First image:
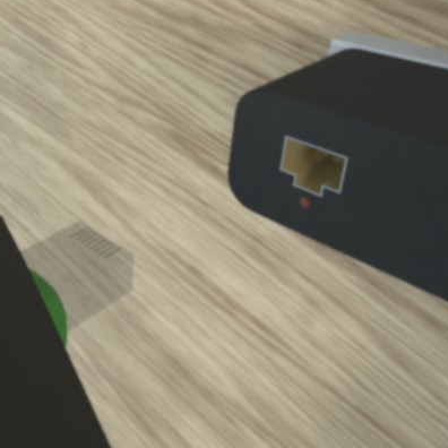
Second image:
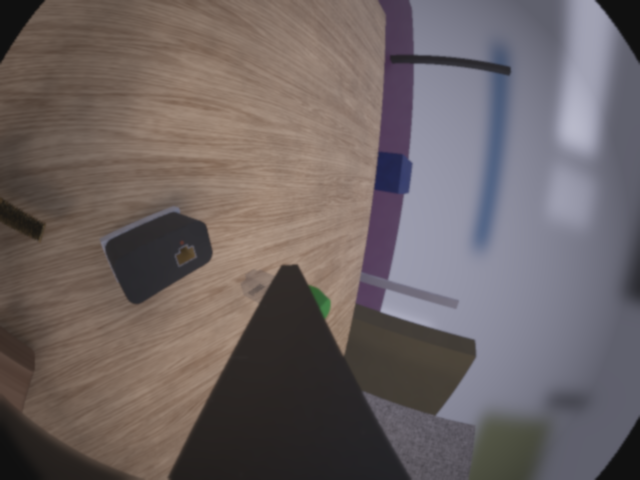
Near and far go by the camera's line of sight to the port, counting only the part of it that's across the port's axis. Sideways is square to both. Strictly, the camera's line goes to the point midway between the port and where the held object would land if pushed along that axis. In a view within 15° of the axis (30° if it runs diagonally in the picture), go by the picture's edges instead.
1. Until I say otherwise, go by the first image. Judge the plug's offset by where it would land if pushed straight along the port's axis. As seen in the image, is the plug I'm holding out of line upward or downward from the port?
upward

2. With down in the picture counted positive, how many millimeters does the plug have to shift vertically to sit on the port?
5 mm

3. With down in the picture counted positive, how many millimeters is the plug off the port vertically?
-5 mm

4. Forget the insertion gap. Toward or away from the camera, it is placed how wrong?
Too far away from the camera

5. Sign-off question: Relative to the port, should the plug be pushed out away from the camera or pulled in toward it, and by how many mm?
In toward the camera, 4 mm

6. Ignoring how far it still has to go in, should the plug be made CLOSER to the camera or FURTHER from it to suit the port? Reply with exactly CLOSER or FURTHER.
CLOSER
